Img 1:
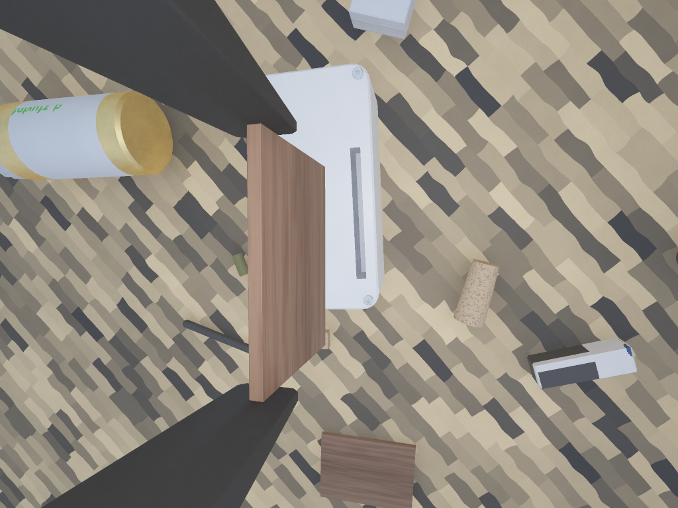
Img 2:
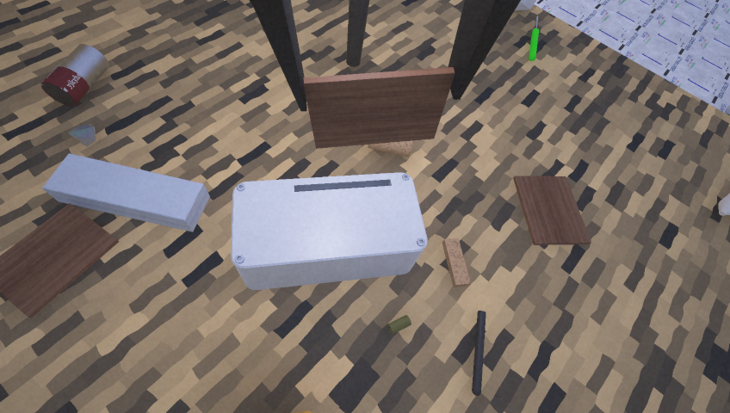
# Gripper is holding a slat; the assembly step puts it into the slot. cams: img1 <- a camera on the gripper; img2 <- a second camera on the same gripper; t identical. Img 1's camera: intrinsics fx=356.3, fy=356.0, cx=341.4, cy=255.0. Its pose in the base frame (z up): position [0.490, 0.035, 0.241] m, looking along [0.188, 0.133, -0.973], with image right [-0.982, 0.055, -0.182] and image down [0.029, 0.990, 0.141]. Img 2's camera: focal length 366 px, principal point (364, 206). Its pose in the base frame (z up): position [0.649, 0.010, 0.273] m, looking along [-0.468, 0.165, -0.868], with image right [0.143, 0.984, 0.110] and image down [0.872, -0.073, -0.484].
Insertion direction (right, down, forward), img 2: [-0.11, 0.48, 0.87]
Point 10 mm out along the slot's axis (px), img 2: (344, 177)
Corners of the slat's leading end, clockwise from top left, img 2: (315, 143), (432, 133), (433, 139), (316, 148)

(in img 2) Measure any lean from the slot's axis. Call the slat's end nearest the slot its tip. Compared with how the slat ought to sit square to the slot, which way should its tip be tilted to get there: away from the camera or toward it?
Toward it
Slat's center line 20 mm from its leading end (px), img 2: (376, 118)
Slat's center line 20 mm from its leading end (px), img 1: (300, 259)

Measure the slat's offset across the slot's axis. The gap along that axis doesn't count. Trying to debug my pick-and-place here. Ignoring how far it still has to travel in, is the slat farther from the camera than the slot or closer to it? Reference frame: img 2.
Closer
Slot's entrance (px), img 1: (358, 214)

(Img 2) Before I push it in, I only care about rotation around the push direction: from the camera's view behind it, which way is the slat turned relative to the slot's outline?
Clockwise

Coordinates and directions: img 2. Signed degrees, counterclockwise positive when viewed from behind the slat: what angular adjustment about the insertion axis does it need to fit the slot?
+2
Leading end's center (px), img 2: (375, 141)
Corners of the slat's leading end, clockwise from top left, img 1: (315, 167), (325, 167), (325, 344), (316, 343)
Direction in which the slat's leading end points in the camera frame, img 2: [-0.01, 0.41, 0.91]

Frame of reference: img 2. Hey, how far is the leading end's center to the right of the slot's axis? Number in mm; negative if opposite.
14.8

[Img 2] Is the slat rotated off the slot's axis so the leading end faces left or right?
Right
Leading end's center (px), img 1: (320, 256)
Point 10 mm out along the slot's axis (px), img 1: (355, 215)
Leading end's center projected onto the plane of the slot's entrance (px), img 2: (364, 192)
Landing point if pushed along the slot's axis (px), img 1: (346, 241)
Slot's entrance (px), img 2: (343, 185)
